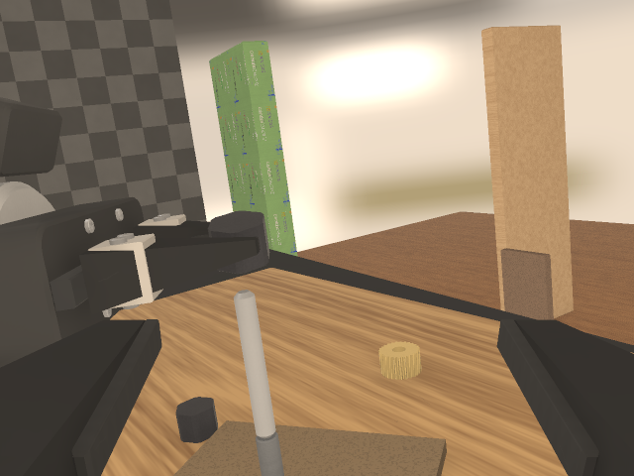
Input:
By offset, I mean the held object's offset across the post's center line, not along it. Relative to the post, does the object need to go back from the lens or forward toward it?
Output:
Forward toward the lens, 3.2 mm.

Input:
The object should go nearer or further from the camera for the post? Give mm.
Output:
Nearer, 3.2 mm.

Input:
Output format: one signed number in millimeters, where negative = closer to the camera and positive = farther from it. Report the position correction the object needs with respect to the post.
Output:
-3.2

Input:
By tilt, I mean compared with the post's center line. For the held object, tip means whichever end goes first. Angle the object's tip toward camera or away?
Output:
toward

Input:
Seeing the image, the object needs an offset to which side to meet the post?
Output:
The left

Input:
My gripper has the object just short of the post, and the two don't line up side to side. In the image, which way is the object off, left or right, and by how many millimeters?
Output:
Right, 1.8 mm
